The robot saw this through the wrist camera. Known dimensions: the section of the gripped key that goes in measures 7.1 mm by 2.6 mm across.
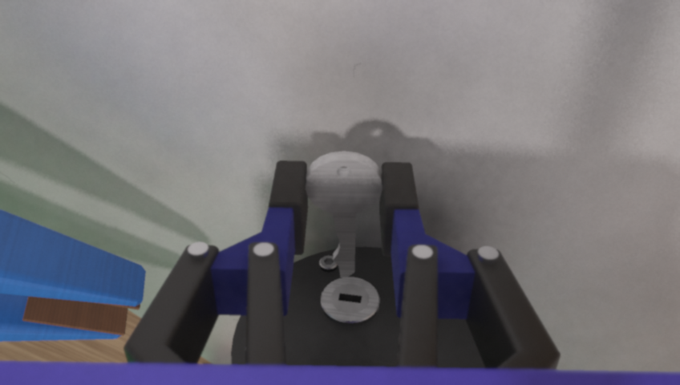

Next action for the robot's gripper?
Tilt the gripped key's tail end 6 deg away from the camera, pivoting on its tip. Twist it 8 deg clockwise, as seen from its tail end. Move the gripped key 0.0023 m right. Then guide it straight in.
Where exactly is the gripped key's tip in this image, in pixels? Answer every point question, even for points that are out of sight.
(343, 274)
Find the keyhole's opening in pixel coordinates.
(350, 298)
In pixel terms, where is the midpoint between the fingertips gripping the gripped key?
(343, 186)
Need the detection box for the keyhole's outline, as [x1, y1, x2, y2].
[338, 293, 362, 303]
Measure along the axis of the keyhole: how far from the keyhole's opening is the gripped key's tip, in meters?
0.0117 m
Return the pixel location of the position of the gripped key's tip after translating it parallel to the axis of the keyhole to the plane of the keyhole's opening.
(343, 297)
